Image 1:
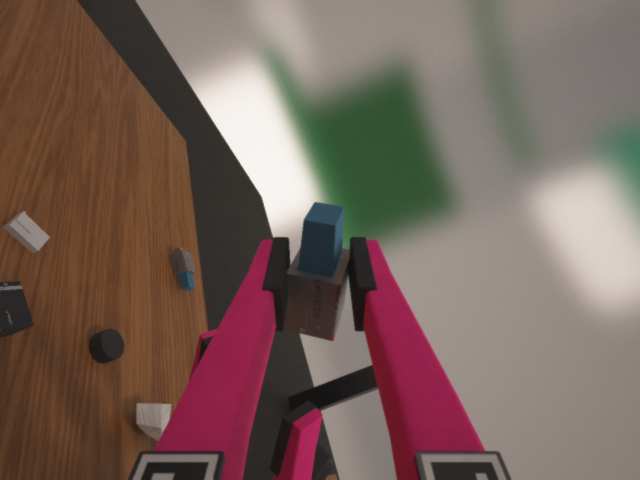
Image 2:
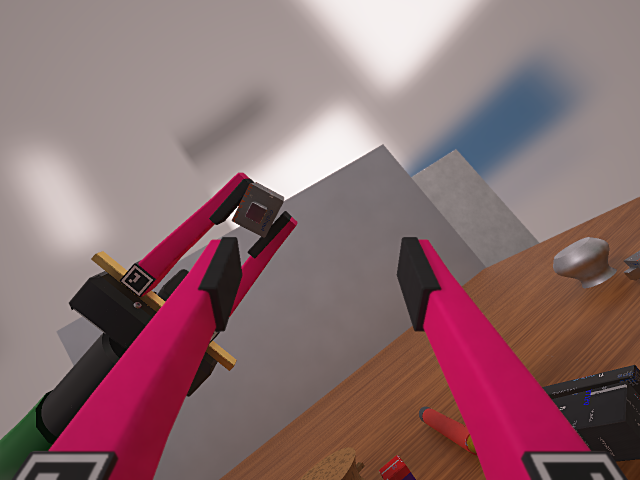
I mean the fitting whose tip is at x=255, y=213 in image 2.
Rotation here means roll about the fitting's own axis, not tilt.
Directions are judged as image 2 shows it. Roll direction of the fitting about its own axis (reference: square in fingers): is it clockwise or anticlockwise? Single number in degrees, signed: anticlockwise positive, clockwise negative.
14
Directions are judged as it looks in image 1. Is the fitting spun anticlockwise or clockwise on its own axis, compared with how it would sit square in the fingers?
clockwise
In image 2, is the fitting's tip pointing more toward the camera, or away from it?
toward
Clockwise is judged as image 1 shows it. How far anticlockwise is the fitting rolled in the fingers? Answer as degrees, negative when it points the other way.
-14
